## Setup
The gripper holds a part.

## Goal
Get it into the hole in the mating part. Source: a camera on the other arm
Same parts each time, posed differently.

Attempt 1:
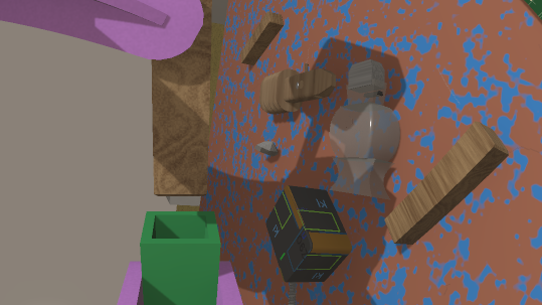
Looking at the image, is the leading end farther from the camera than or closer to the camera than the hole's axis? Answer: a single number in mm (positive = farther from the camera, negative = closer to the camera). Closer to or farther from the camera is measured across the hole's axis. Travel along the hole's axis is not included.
0.0

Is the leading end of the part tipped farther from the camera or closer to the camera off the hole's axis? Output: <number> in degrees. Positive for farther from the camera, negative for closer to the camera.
0

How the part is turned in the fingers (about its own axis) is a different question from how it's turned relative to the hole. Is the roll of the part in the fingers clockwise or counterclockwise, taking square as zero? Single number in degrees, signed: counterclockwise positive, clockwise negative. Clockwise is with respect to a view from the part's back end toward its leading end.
0
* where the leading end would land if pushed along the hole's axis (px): [180, 225]

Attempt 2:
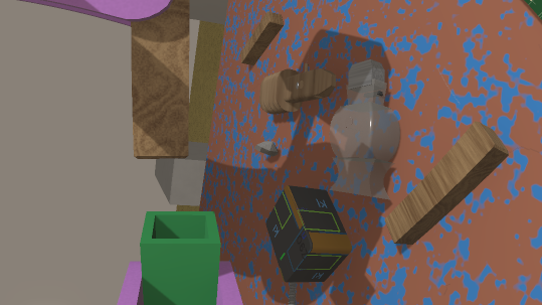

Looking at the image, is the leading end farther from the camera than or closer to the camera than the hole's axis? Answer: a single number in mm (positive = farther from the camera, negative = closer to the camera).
0.6

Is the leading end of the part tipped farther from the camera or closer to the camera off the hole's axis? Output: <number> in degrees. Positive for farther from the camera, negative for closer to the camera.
-3
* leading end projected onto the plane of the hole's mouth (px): [163, 225]

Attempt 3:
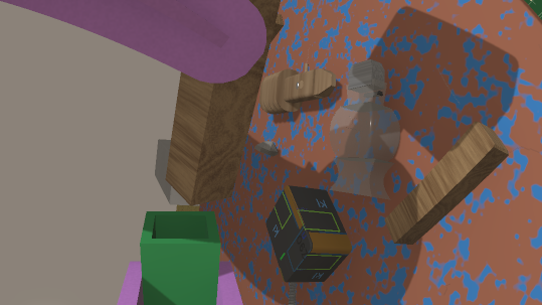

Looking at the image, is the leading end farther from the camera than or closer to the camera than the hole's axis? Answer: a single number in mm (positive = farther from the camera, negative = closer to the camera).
2.3

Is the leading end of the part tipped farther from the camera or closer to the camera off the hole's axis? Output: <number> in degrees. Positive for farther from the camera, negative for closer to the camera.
12

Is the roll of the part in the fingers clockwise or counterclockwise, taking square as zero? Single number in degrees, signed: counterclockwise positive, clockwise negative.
25
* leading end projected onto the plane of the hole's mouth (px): [196, 222]

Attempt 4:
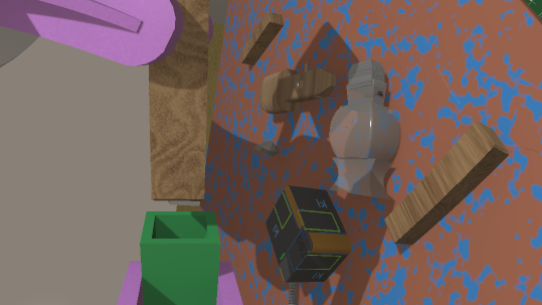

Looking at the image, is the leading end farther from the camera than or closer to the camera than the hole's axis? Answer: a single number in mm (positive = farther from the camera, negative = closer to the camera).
-0.2

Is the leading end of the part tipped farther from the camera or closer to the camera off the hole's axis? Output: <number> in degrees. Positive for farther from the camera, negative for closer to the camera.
0

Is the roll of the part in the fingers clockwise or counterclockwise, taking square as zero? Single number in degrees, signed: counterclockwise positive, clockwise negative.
22
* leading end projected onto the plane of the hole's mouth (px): [178, 226]

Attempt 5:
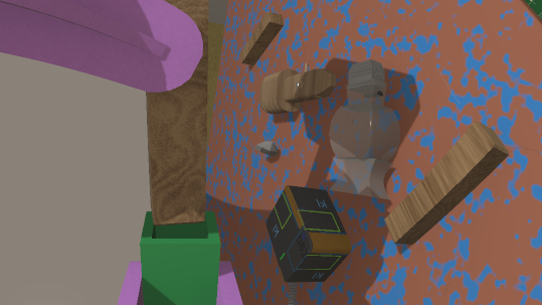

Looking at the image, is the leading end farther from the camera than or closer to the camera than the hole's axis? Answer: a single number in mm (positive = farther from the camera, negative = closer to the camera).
-1.8

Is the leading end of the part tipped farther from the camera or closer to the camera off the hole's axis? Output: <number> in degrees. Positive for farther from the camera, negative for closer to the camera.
1

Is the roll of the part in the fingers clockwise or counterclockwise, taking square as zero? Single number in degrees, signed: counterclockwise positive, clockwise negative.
0
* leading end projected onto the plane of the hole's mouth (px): [176, 228]

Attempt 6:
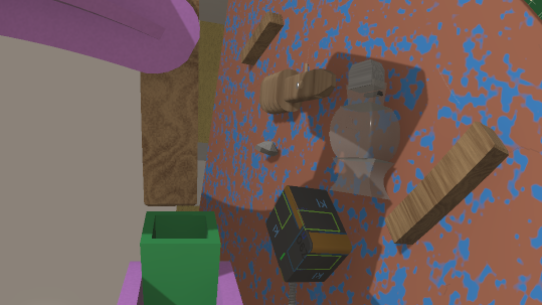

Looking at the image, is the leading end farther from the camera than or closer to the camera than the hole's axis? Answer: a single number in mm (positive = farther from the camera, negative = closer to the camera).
-1.1

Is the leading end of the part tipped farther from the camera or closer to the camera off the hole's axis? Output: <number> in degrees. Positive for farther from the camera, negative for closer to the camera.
-3

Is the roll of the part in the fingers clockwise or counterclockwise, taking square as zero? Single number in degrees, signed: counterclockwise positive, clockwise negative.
-10
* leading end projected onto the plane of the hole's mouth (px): [171, 227]

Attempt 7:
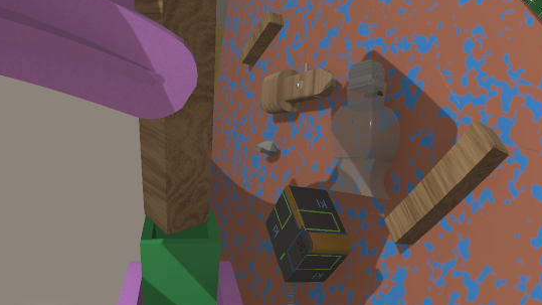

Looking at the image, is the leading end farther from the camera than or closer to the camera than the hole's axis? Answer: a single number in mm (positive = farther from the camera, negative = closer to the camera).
1.4

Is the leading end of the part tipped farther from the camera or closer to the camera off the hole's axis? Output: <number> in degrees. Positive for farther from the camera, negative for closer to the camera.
7

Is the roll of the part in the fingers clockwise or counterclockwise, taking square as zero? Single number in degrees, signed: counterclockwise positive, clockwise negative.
32
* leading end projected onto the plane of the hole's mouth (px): [176, 223]
